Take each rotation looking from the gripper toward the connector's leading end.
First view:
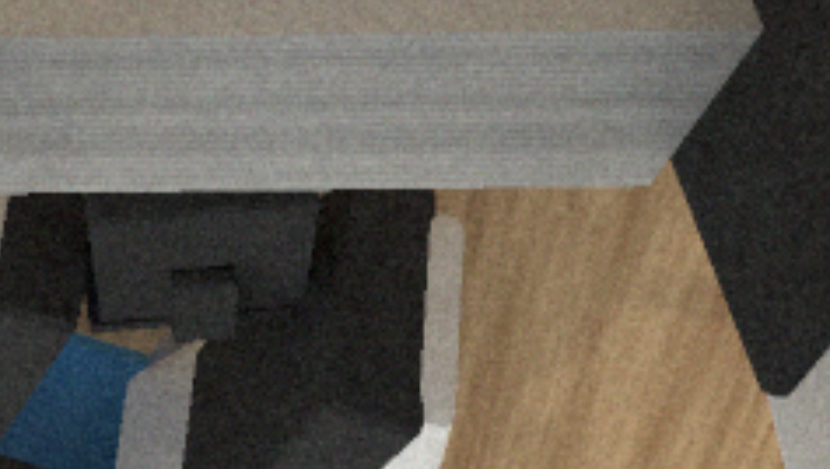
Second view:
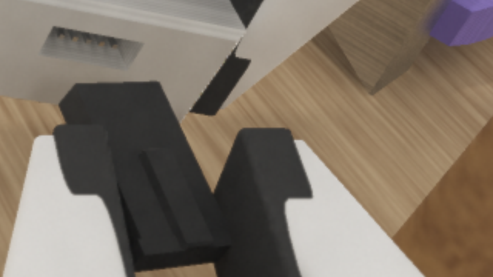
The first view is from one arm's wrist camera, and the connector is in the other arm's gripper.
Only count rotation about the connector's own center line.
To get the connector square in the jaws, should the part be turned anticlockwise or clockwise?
Anticlockwise
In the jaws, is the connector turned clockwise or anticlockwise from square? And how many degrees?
Clockwise, 19°
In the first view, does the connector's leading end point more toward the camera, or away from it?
Toward
